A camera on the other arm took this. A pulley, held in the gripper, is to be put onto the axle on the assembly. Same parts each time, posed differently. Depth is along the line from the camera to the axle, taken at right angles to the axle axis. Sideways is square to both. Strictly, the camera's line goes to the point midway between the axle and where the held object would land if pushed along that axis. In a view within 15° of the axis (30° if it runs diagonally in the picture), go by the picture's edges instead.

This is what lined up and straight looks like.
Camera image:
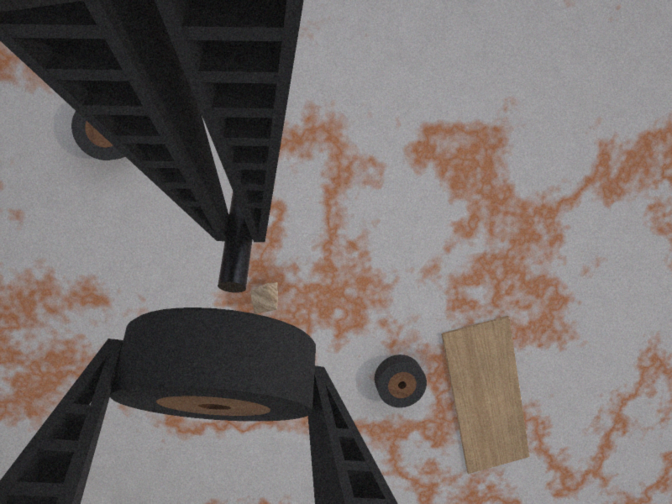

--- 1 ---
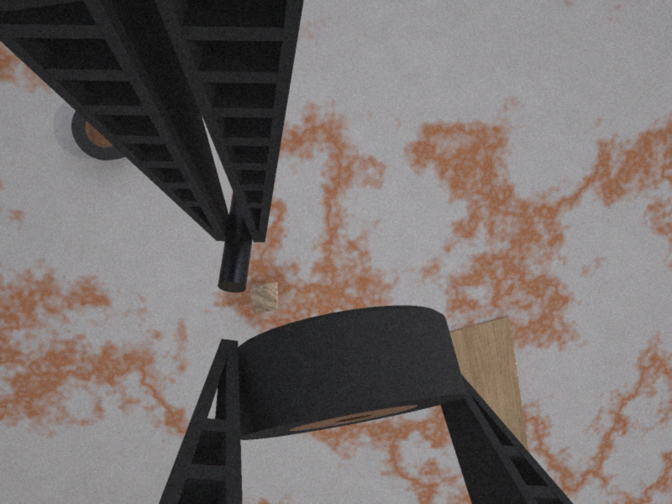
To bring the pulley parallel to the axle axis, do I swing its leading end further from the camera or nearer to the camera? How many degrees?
3° further
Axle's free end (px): [231, 287]
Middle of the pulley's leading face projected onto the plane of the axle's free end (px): [341, 264]
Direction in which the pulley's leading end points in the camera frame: [-0.18, -0.91, 0.38]
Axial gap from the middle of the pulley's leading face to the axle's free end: 0.0157 m

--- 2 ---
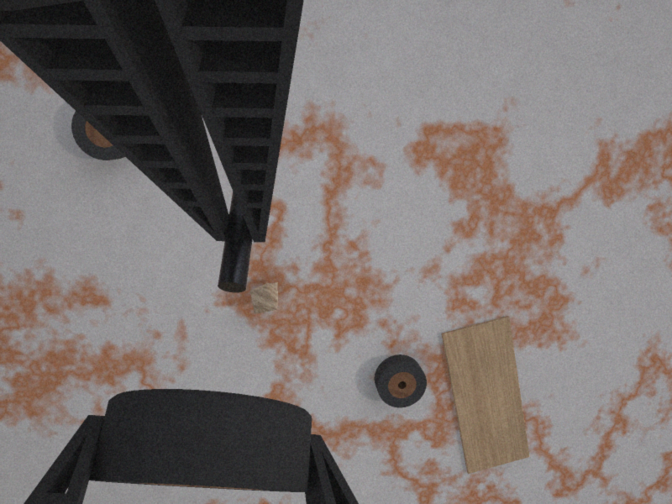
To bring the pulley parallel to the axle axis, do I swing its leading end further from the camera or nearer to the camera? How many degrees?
0°
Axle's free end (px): [231, 287]
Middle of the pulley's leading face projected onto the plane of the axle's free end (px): [232, 287]
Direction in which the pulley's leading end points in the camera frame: [0.05, -0.89, 0.46]
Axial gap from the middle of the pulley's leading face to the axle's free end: 0.0273 m

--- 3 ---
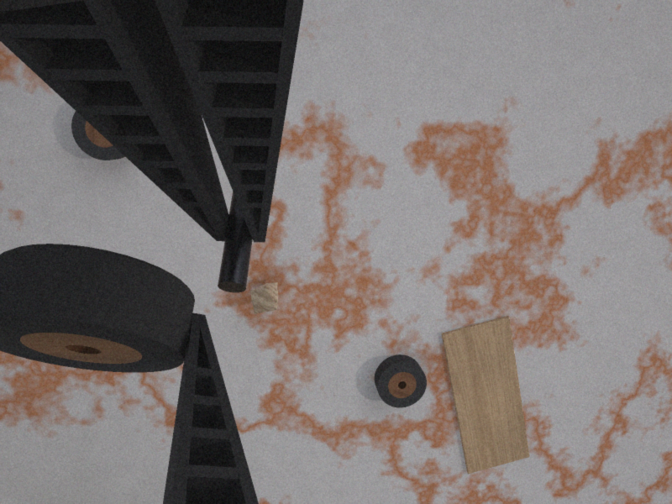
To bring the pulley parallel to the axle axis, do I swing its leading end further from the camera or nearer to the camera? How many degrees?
0°
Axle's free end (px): [231, 287]
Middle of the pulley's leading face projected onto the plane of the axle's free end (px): [104, 273]
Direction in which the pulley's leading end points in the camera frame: [0.04, -0.89, 0.45]
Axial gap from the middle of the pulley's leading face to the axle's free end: 0.0028 m

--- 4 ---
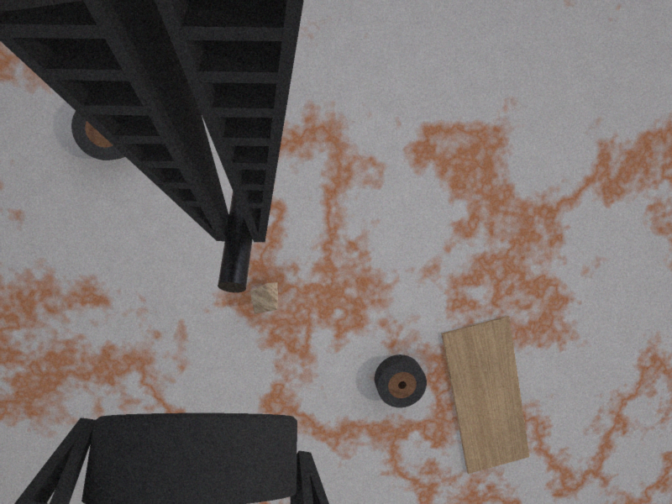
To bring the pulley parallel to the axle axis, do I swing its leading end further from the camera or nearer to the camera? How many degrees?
5° further
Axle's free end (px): [231, 287]
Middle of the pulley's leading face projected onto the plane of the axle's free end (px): [220, 291]
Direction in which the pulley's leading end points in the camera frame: [-0.01, -0.93, 0.36]
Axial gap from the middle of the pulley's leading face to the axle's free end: 0.0289 m

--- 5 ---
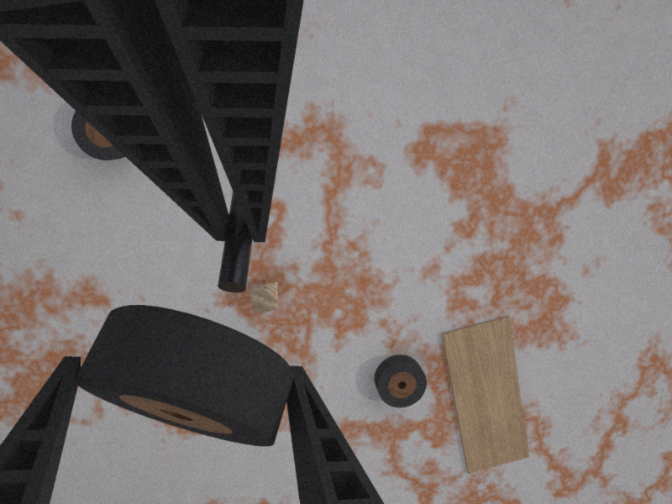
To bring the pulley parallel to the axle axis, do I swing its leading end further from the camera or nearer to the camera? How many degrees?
0°
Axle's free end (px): [231, 287]
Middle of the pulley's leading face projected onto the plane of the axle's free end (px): [214, 283]
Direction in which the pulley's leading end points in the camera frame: [0.25, -0.84, 0.49]
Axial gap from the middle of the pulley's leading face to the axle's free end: 0.0151 m

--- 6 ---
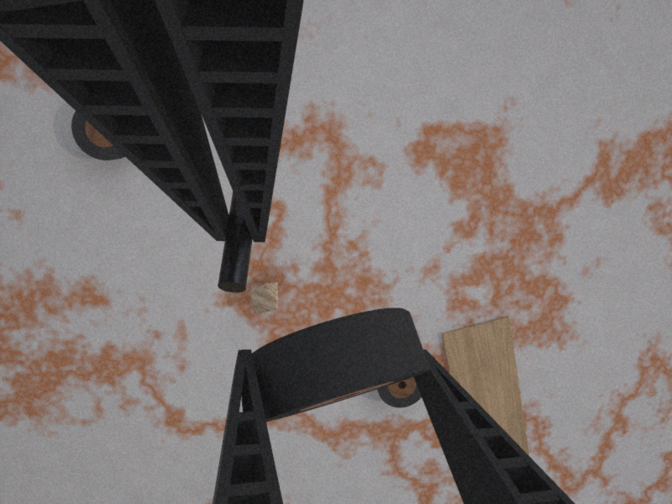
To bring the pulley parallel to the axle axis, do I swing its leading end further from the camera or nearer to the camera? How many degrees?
6° further
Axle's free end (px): [231, 287]
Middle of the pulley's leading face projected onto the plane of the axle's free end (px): [330, 305]
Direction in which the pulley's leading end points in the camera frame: [-0.28, -0.91, 0.31]
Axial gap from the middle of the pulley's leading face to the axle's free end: 0.0078 m
